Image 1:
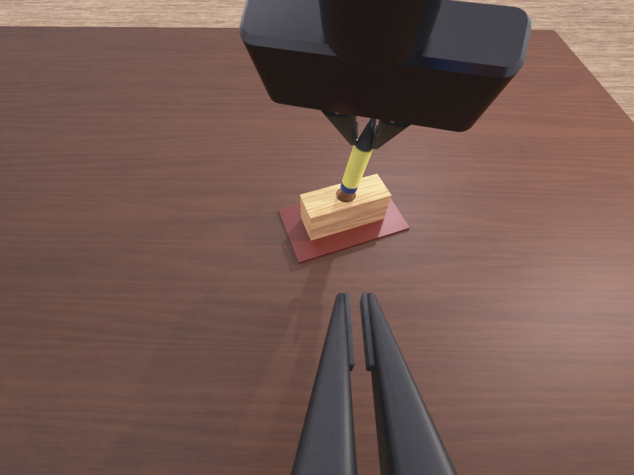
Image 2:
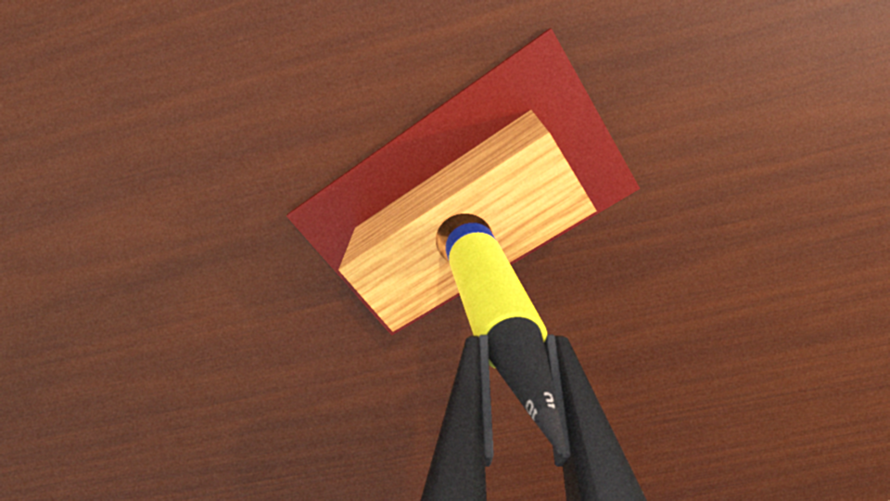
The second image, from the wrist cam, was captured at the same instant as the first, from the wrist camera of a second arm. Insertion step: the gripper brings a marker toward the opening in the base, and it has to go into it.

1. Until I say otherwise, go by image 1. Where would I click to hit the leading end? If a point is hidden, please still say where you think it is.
(348, 188)

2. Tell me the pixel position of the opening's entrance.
(345, 194)

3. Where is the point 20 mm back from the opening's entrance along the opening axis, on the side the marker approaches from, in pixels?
(347, 180)

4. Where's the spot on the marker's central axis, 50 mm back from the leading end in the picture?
(362, 150)

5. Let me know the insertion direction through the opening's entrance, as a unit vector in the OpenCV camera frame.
[0.00, 0.54, 0.84]

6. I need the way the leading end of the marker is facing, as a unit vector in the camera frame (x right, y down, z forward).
[-0.14, 0.50, 0.85]

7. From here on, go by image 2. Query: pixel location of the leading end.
(469, 245)

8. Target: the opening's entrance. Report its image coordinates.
(464, 240)

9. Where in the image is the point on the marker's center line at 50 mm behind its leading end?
(507, 329)

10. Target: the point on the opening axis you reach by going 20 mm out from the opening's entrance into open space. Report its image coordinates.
(466, 266)

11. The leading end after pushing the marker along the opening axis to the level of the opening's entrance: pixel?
(468, 235)

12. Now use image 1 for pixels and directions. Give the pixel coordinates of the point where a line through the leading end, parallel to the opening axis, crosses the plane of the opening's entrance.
(347, 193)

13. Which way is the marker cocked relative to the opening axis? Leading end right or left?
Left

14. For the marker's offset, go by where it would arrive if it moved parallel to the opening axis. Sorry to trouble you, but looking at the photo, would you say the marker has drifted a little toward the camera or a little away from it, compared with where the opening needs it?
away

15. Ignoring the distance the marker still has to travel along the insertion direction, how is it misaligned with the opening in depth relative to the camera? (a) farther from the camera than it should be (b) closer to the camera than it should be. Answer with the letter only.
a

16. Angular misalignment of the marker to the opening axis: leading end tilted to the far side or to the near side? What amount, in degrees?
Far side, 1 degree

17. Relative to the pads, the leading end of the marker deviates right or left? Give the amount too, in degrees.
Left, 8 degrees

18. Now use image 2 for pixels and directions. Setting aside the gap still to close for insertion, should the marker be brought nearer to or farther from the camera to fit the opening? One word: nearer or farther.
farther

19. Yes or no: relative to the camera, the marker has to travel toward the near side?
No
